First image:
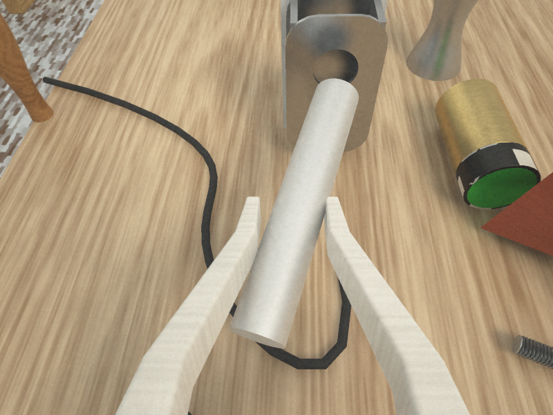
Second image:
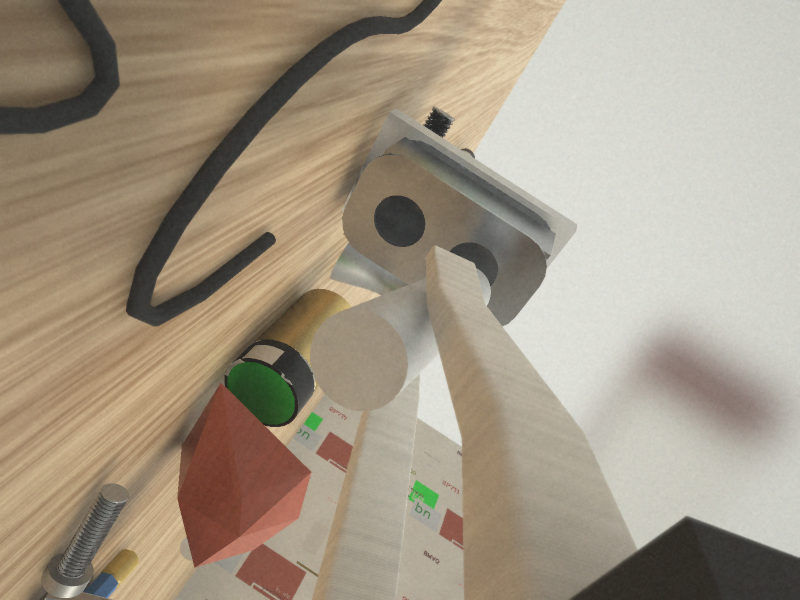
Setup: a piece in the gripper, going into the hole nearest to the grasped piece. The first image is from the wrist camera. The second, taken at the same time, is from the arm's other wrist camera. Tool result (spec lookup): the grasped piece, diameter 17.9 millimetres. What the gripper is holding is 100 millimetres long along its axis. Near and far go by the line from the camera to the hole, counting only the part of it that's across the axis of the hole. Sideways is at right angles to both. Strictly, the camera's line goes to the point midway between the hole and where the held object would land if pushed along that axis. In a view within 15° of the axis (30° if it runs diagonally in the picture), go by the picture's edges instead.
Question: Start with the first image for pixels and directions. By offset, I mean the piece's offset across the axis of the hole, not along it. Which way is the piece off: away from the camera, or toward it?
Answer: toward

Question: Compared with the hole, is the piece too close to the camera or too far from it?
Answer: Too close

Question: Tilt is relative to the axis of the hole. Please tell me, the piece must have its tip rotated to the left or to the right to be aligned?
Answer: To the left.

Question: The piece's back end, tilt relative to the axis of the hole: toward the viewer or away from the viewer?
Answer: away

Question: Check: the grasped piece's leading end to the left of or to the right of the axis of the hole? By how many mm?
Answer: left, 0.4 mm
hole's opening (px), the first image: [335, 70]
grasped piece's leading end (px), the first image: [336, 95]
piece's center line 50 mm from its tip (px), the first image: [302, 199]
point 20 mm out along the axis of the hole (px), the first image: [338, 99]
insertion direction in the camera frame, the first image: [0.02, -0.82, 0.58]
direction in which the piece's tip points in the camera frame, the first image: [0.30, -0.86, 0.42]
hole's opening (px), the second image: [470, 267]
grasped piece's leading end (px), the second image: [464, 291]
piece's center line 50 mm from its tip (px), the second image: [428, 315]
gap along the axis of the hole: 19.3 mm
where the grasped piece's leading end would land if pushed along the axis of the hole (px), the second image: [475, 268]
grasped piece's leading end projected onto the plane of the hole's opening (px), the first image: [334, 66]

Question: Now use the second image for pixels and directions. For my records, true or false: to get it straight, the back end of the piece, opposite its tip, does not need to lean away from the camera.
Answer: False

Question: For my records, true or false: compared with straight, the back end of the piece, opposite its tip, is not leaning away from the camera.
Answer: True
